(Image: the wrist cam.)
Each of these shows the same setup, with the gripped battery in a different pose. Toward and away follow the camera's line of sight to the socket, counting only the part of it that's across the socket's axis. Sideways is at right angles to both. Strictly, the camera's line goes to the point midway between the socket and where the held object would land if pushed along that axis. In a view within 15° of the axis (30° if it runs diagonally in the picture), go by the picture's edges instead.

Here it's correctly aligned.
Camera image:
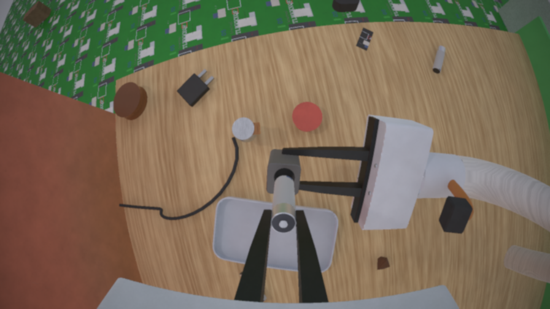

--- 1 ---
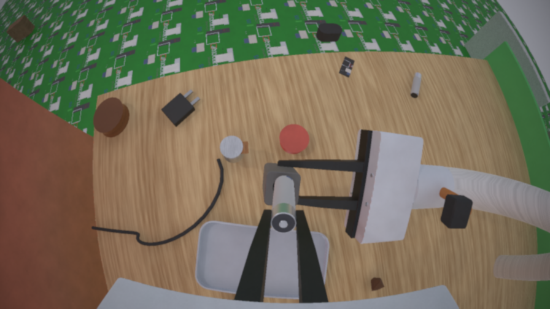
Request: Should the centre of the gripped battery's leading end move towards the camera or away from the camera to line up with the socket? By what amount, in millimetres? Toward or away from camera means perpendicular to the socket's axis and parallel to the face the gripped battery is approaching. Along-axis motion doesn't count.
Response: Away, 3 mm
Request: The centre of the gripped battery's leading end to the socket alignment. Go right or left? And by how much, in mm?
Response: Left, 2 mm
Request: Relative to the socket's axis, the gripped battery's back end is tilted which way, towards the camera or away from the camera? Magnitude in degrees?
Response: Away, 7°
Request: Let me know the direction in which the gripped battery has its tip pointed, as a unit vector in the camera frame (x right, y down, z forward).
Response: [0.04, -0.31, 0.95]

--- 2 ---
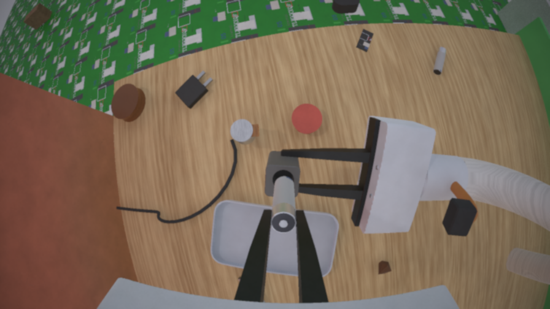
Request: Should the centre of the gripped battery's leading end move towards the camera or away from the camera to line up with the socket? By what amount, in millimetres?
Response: Towards, 2 mm
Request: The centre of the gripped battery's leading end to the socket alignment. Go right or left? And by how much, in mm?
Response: Left, 1 mm
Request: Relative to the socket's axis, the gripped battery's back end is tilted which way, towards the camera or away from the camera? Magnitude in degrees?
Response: 0°
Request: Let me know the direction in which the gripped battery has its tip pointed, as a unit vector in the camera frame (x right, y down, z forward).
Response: [0.04, -0.30, 0.95]

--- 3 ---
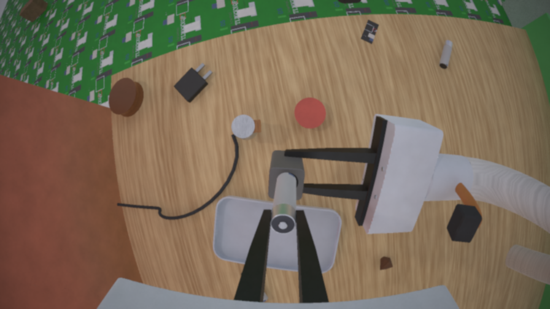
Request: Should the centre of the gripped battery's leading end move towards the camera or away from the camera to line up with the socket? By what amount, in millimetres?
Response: Away, 2 mm
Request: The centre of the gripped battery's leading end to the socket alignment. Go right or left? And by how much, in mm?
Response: Right, 1 mm
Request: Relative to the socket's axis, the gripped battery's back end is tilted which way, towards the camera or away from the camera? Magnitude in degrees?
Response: Away, 1°
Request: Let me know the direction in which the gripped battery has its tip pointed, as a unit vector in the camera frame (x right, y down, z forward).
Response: [0.08, -0.38, 0.92]

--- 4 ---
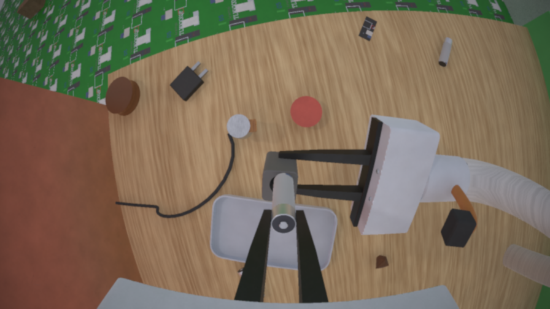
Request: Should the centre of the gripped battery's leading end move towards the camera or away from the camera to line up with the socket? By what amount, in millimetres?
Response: Away, 4 mm
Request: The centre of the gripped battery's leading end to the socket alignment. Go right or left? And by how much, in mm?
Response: Left, 3 mm
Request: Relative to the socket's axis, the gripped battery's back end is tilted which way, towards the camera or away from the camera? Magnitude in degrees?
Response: Towards, 1°
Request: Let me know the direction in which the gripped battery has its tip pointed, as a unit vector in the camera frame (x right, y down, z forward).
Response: [0.03, -0.37, 0.93]

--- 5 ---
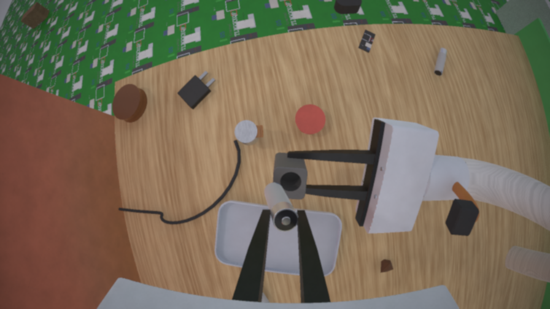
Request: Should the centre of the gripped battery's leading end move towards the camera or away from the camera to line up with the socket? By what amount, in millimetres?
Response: Towards, 5 mm
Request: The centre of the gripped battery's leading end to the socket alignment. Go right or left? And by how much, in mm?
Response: Right, 17 mm
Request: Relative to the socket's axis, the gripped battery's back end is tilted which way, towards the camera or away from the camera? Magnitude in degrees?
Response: Towards, 8°
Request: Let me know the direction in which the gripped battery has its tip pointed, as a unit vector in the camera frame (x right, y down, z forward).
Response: [-0.14, -0.17, 0.98]

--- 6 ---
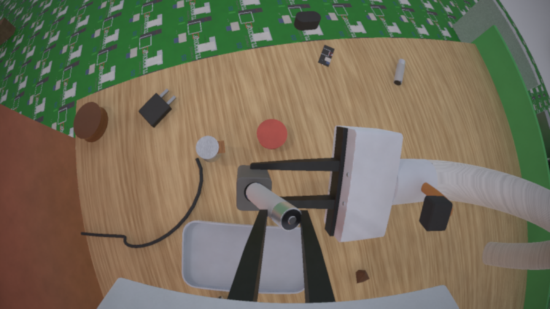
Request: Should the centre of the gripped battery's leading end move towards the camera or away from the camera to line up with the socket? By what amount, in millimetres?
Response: Away, 2 mm
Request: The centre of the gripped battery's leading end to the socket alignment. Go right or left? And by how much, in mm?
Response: 0 mm
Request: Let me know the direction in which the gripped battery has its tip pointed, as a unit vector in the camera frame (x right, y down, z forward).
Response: [-0.47, -0.17, 0.87]

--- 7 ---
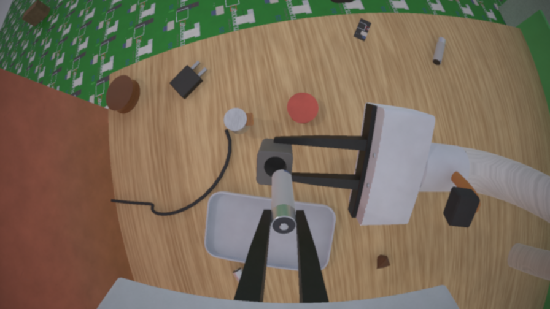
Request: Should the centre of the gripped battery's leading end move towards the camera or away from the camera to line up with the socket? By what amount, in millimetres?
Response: Towards, 9 mm
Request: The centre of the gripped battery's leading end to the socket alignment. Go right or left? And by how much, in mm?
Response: Left, 7 mm
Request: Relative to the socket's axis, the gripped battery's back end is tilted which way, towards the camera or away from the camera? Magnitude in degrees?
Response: Away, 8°
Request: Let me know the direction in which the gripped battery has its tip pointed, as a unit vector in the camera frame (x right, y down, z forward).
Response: [0.00, -0.44, 0.90]
